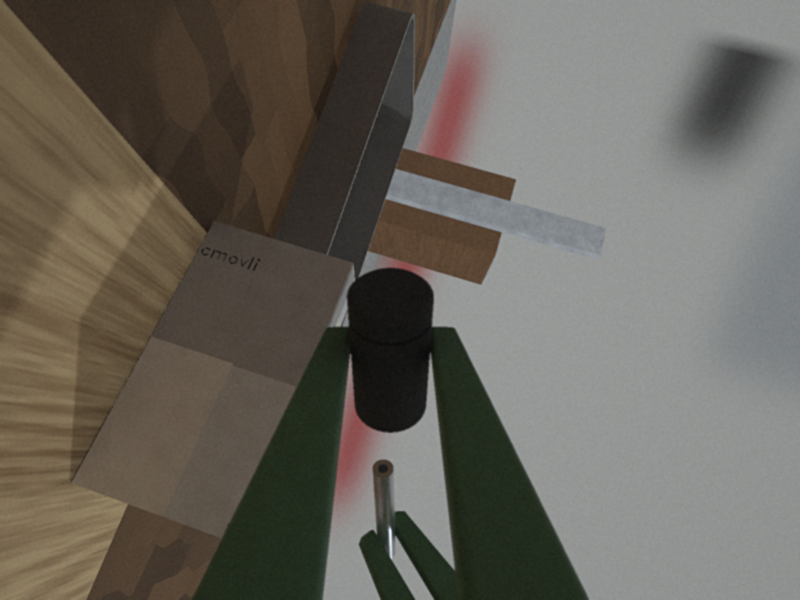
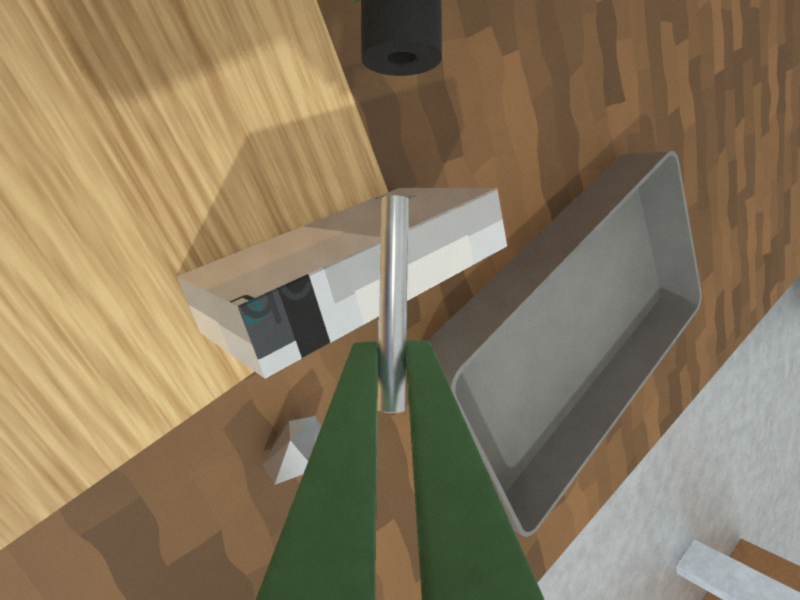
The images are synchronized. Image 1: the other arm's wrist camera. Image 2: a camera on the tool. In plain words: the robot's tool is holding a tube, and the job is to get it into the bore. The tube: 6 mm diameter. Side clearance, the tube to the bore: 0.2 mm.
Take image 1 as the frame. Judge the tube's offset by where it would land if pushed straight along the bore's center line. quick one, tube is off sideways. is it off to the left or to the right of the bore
to the left

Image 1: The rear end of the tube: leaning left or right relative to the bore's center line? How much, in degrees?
1° right

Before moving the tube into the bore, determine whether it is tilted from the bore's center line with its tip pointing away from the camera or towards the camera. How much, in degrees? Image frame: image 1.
4° away

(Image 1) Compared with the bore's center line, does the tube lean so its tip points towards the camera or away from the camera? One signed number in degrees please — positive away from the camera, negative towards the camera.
4
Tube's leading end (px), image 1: (383, 468)
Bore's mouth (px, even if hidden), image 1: (390, 401)
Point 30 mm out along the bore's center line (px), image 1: (390, 468)
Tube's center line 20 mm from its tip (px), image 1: (384, 508)
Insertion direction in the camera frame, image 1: [0.00, -0.76, -0.65]
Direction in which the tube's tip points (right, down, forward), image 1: [-0.02, -0.81, -0.59]
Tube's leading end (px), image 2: (395, 198)
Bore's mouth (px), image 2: (401, 59)
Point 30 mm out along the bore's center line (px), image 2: (402, 197)
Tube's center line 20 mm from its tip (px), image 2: (393, 290)
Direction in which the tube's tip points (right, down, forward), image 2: [0.02, -1.00, 0.07]
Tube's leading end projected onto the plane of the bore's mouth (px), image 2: (393, 61)
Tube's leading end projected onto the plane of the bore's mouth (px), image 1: (381, 402)
